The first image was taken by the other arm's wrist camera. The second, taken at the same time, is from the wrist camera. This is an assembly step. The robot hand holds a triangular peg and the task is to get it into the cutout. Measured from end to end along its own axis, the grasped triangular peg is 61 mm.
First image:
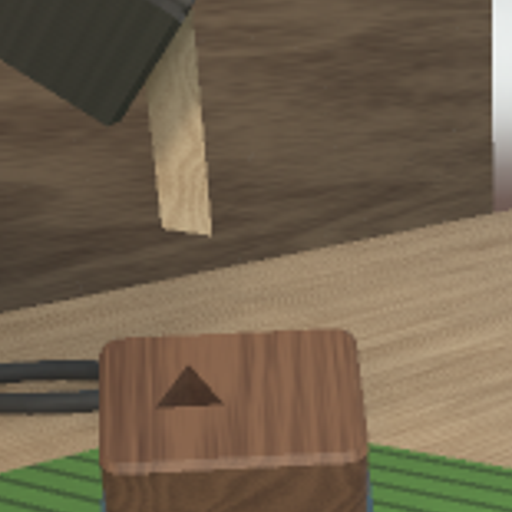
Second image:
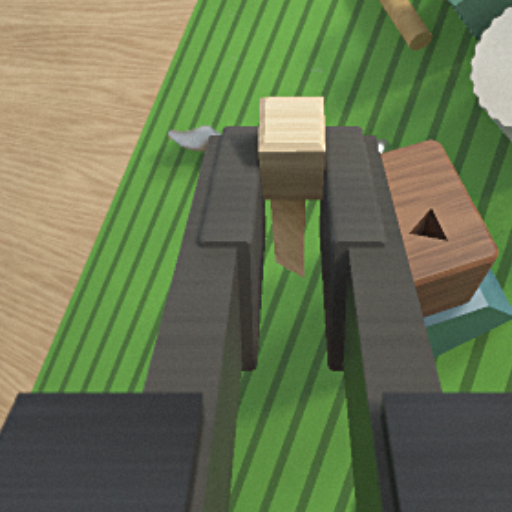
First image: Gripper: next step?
Twist the triangular peg 18° counterclockwise, as seen from its back end. Move the triangular peg 2.2 mm left and 35.2 mm towards the camera. Then push it straight in.
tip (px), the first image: [191, 222]
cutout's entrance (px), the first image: [189, 392]
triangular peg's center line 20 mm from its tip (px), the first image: [180, 113]
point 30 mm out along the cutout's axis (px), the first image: [175, 227]
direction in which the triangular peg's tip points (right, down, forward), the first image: [0.00, 0.63, 0.77]
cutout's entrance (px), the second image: [429, 227]
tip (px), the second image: [294, 262]
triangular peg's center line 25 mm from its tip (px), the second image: [293, 216]
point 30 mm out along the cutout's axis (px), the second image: [453, 164]
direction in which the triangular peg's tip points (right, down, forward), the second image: [0.01, 0.55, 0.83]
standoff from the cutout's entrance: 1.2 mm
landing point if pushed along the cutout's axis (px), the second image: [294, 264]
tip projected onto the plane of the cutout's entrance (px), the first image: [191, 228]
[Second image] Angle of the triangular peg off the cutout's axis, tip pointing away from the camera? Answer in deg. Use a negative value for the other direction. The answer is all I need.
1
